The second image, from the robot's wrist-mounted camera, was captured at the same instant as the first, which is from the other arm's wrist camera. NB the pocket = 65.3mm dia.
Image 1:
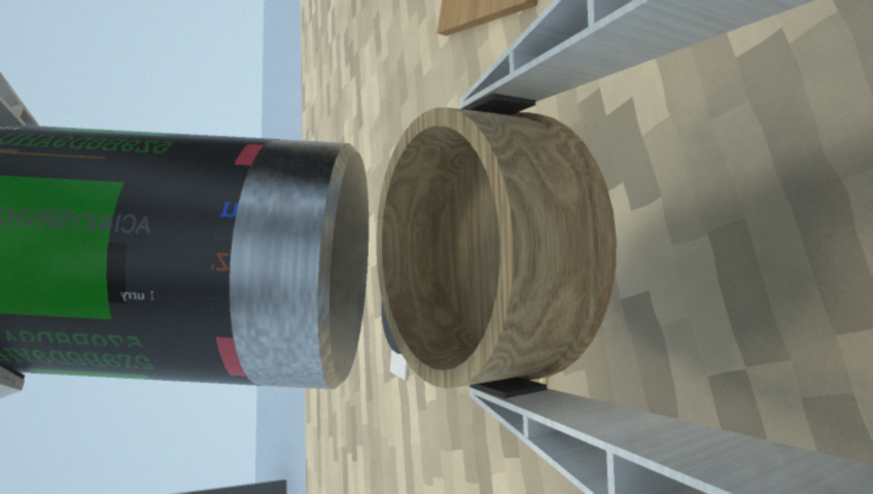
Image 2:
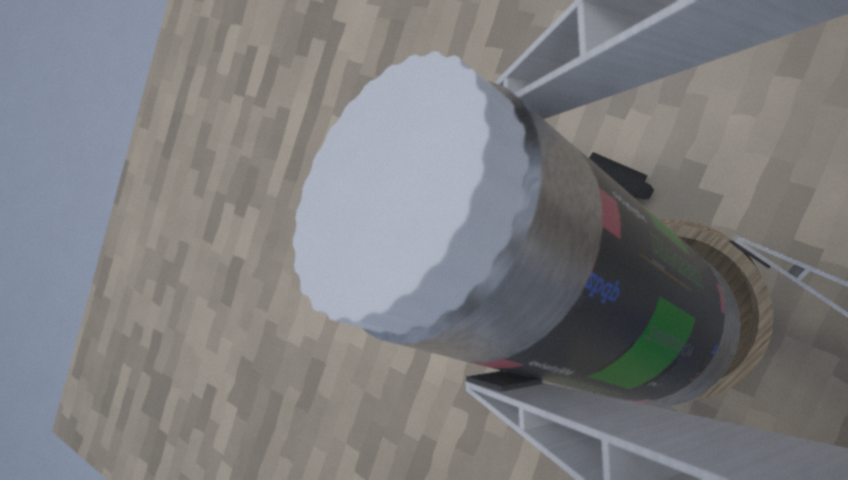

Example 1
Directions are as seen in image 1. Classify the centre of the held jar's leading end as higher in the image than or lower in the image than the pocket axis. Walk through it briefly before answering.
Leading end at [353, 265], pocket at [429, 248]
Gap along the axis ≈ 20.5 mm
Pushed straight in, it lands at [423, 263]
Its miss has a component of 14.7 px toward the bottom of the picture
Scale that way ≈ 3.64 px/mm
Offset = 14.7 / 3.64 = 4.0 mm
=> lower
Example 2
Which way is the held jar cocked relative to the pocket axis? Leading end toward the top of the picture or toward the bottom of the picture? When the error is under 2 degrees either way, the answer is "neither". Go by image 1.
down
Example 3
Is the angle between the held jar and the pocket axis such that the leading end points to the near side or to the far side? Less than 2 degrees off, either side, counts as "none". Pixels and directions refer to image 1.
near side
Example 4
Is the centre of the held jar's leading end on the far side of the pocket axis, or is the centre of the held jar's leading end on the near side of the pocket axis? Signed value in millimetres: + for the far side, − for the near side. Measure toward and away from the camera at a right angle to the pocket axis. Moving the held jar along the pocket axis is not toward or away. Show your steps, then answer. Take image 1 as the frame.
Leading end at [353, 265], pocket at [429, 248]
Gap along the axis ≈ 20.5 mm
Pushed straight in, it lands at [423, 263]
Its miss has a component of 6.2 px to the far side
Scale that way ≈ 1.71 px/mm
Offset = 6.2 / 1.71 = 3.6 mm
=> +3.6
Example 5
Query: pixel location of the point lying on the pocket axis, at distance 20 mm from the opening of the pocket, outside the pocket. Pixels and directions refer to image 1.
[359, 249]
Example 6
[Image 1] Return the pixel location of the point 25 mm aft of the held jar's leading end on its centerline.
[256, 260]
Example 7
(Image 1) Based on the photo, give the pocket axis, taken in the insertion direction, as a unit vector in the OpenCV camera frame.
[0.87, -0.02, 0.49]
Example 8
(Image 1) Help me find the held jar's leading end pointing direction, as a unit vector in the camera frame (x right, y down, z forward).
[1.00, 0.05, 0.00]
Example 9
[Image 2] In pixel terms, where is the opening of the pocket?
[667, 312]
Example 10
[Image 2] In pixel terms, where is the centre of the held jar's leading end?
[650, 324]
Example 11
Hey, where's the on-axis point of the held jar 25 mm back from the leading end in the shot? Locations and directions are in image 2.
[622, 309]
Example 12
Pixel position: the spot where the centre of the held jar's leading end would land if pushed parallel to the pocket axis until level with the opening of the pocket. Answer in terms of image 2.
[653, 314]
